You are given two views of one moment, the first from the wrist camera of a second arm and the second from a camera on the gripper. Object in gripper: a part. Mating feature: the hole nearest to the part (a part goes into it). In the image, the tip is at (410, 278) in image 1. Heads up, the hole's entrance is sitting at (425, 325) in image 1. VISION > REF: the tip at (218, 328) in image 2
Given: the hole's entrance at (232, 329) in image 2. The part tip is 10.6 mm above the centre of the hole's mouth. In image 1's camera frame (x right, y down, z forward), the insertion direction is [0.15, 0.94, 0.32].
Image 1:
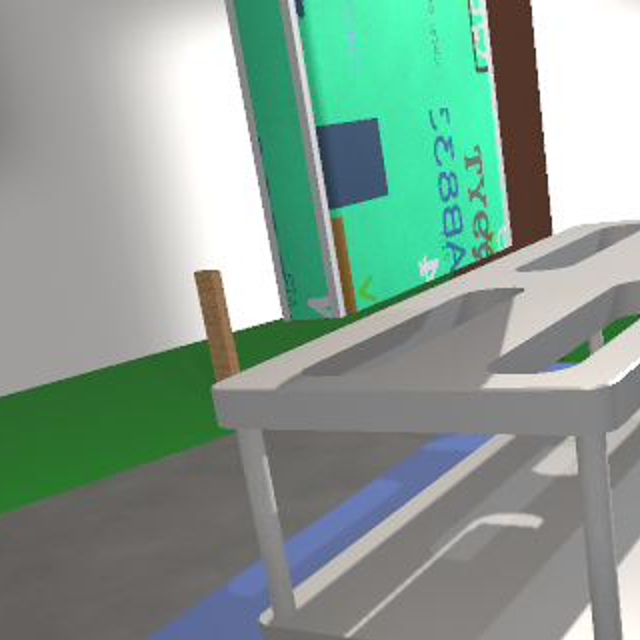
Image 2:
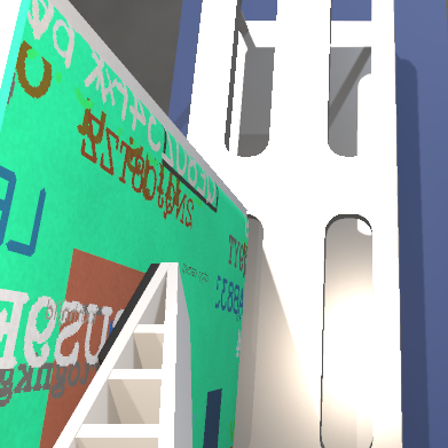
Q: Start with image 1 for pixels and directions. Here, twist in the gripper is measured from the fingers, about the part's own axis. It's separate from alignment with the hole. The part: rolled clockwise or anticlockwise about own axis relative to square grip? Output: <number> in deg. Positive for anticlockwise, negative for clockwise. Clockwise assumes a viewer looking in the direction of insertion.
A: 0

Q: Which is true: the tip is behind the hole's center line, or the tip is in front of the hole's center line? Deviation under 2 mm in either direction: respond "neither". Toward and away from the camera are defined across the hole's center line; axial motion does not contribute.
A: neither

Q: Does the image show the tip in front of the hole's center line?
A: no

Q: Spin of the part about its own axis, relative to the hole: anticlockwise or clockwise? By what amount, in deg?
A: 0 degrees

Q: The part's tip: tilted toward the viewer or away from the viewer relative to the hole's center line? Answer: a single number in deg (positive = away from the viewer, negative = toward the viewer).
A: 0
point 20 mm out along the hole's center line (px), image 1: (413, 234)
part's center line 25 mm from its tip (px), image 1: (394, 161)
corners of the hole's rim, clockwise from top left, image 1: (286, 376), (470, 289), (534, 286), (363, 375)
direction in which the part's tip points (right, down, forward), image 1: [0.15, 0.94, 0.32]
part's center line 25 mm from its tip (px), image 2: (195, 324)
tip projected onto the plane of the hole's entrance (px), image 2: (226, 329)
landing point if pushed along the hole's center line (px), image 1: (417, 326)
